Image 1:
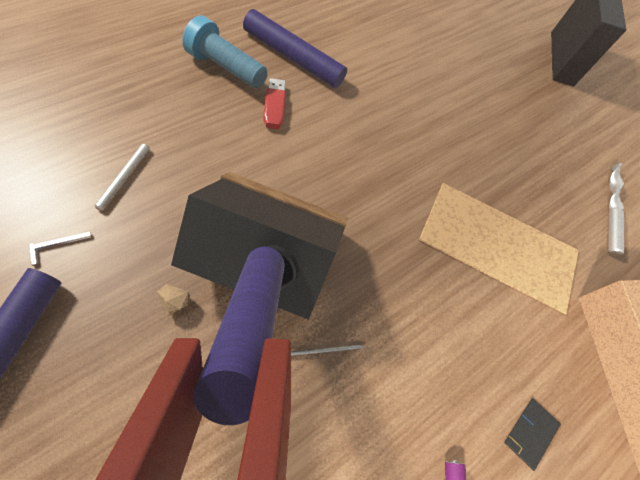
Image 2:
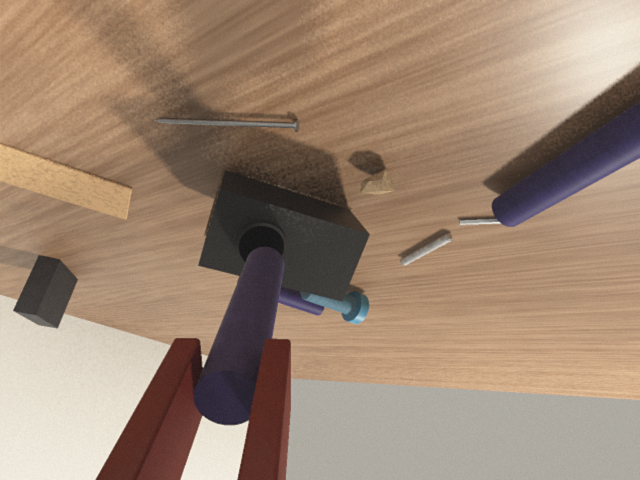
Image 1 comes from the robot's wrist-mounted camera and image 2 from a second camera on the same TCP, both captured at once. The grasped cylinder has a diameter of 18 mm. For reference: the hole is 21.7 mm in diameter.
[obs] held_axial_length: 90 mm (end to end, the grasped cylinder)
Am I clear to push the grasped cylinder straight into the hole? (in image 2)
Not yet. Tilt the grasped cylinder's rear end 9° to the right, pivoting on its tip. Move the grasped cylinder 6.5 mm toward the viewer. Then guide it straight in.
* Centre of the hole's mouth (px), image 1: [271, 272]
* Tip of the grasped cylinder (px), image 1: [265, 264]
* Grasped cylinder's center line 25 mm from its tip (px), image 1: [258, 288]
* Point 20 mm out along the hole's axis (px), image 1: [260, 289]
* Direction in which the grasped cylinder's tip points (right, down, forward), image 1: [-0.01, -0.34, 0.94]
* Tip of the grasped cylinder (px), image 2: [265, 264]
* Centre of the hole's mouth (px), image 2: [261, 247]
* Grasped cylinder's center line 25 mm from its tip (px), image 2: [258, 288]
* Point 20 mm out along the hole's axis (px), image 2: [263, 264]
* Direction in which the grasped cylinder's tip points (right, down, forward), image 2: [-0.01, -0.34, 0.94]
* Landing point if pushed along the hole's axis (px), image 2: [264, 259]
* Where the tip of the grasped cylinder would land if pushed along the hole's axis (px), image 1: [268, 259]

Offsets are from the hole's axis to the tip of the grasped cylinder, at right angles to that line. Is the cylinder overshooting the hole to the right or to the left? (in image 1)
left

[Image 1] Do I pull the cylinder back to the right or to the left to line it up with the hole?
right
